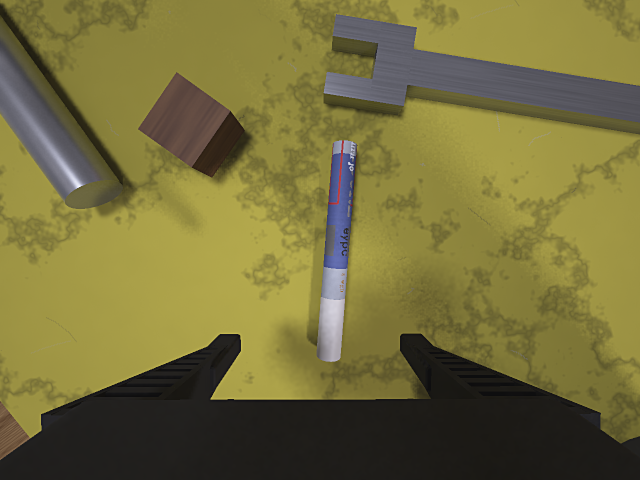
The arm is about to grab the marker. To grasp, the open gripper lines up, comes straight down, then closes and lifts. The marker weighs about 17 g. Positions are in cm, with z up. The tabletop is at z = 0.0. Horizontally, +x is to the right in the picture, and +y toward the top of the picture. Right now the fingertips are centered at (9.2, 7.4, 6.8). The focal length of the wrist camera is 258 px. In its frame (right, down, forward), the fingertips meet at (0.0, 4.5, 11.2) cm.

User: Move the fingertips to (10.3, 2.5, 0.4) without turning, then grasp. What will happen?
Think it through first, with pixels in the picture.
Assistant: Open fingertips: (287, 373) and (387, 373)
Their height above the table: 0.4 cm
Way in: clear.
Between the pads: nothing. They close 1.1 cm to the side of it.
Answer: The fingers miss it, and close on air.

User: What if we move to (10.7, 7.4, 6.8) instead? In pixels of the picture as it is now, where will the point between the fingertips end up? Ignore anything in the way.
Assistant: (355, 342)

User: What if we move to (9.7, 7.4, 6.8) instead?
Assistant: (332, 342)

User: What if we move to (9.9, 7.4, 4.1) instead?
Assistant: (333, 320)

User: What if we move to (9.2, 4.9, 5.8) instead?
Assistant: (320, 385)
